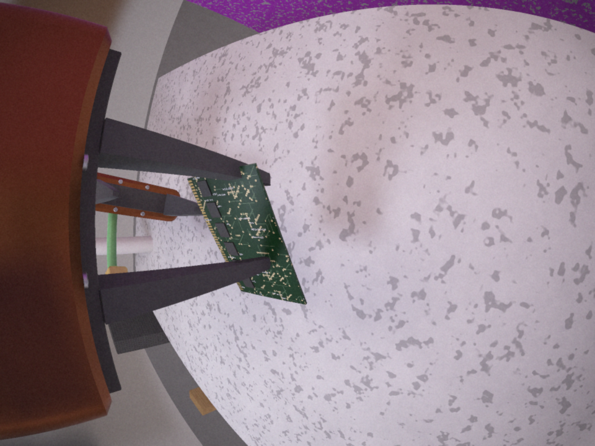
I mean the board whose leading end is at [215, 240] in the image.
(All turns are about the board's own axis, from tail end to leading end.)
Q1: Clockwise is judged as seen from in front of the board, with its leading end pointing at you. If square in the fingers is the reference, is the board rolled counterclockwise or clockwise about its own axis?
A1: clockwise
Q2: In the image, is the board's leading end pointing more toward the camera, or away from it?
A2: away
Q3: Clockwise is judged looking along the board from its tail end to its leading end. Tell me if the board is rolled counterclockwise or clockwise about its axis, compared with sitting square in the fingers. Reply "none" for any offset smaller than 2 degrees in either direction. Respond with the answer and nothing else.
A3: counterclockwise
